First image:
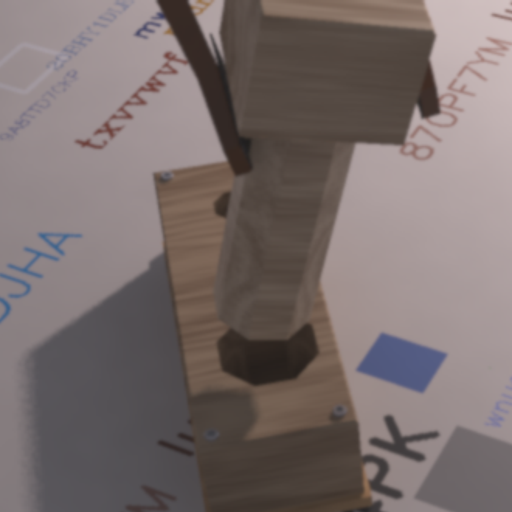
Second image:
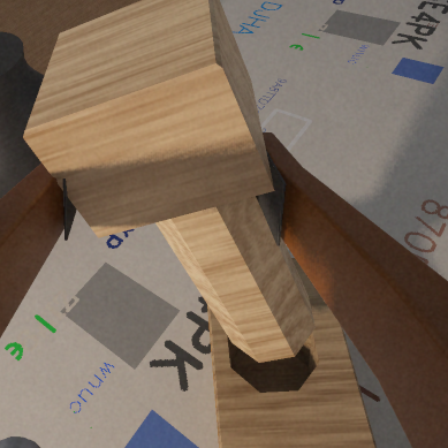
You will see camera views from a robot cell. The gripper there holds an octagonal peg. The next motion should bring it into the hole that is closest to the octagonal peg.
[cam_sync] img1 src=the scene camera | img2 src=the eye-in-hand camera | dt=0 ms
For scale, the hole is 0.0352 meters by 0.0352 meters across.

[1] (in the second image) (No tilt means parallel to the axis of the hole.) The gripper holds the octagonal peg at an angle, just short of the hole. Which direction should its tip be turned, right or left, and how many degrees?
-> Left, 15 degrees

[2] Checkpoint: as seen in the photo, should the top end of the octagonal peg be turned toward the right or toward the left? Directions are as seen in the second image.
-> right

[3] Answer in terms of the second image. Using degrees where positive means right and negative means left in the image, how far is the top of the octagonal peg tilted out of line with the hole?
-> -15°
